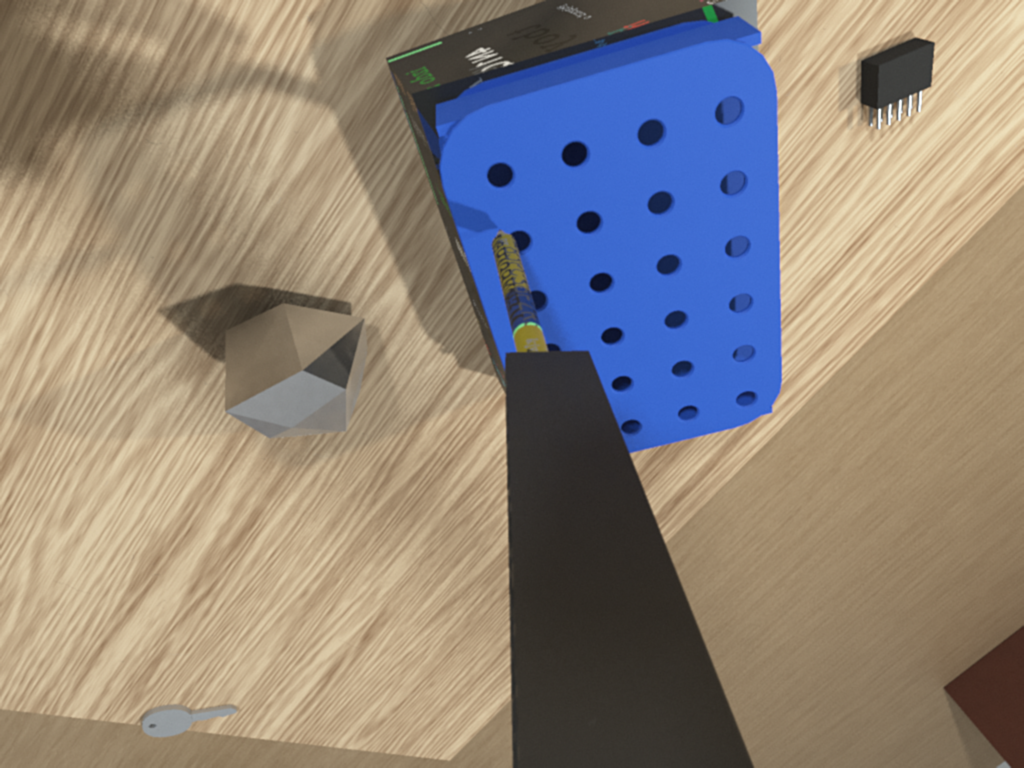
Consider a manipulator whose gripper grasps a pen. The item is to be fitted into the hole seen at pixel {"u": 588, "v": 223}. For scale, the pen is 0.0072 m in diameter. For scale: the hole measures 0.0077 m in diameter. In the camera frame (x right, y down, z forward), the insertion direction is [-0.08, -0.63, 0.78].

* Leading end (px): (499, 230)
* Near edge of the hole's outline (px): (586, 212)
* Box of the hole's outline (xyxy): [576, 212, 601, 235]
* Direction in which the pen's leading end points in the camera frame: [-0.13, -0.61, 0.78]
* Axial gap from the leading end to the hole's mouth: 1 mm
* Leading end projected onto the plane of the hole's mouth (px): (499, 228)
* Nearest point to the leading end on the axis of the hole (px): (589, 225)
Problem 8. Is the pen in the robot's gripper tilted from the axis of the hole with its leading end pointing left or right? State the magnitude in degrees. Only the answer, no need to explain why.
3 degrees left
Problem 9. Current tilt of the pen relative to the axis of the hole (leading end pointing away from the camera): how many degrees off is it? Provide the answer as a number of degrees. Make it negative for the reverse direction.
0
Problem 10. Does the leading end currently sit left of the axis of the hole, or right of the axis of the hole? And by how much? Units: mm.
27 mm left
